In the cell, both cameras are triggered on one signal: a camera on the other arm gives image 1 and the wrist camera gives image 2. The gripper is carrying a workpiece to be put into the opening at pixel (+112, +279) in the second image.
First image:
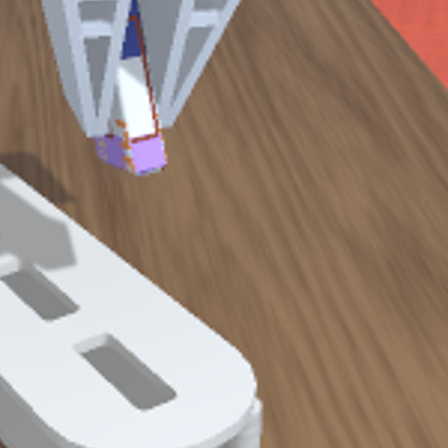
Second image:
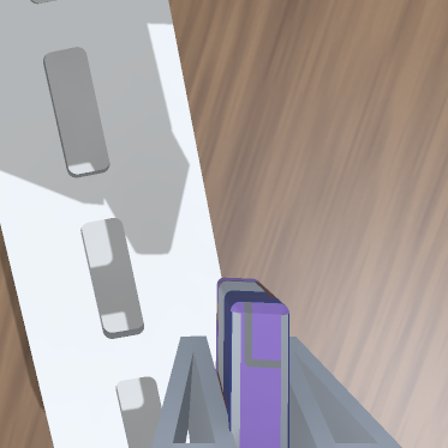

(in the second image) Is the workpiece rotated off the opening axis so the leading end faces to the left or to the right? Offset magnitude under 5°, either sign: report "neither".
neither
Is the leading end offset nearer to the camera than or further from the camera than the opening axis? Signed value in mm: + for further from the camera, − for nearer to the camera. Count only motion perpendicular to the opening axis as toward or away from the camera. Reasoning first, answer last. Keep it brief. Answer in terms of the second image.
The second image: leading end at (237, 349), opening at (112, 279)
The first image: leading end at (132, 166), opening at (34, 288)
Let g be the gap along the axis, d the offset away from the second image's camera, and s the offset to the right in the second image
s ≈ 16.8 mm
In the second image it looks 8.3 mm out along the axis: 0.38 g + 0.91 d - 0.16 s = 8.3
In the first image it looks 18.3 mm out along the axis: 0.85 g - 0.49 d + 0.2 s = 18.3
Solving: g = 19.8 mm, d = 3.8 mm
Answer: 3.8
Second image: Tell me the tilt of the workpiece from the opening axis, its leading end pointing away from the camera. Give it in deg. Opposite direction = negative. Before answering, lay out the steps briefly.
If it were straight, the workpiece would be seen about 28° from end-on
It's seen about 11° from end-on
Its rear end leans 28 - 11 = 17° nearer to the camera, so its leading end points further from the camera
Answer: 17
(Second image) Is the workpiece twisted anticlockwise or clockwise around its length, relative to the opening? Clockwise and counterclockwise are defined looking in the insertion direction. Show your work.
Across its leading end, its midline runs from (222, 348) to (252, 350)
Matched to the opening, that would run from (223, 351) to (251, 346)
So it's rolled about 12° clockwise
Answer: clockwise
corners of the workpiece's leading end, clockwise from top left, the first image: (104, 162), (126, 156), (161, 170), (138, 176)
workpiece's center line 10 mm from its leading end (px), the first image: (120, 104)
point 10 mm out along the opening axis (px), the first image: (30, 236)
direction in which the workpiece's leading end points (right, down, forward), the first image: [0.18, 0.94, 0.30]
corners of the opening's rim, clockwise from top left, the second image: (78, 224), (121, 216), (145, 333), (104, 340)
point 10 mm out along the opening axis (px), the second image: (111, 305)
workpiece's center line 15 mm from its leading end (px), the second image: (247, 372)
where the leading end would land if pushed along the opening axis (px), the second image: (220, 290)
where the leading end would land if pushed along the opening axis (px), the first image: (134, 272)
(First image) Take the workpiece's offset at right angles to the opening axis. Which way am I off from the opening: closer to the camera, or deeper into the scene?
Deeper into the scene.
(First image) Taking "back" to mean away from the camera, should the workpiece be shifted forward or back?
forward
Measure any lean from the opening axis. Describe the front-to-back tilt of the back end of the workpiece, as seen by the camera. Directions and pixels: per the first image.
Leaning away from the camera
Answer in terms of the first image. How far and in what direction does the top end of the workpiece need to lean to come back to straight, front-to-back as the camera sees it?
15° toward the camera
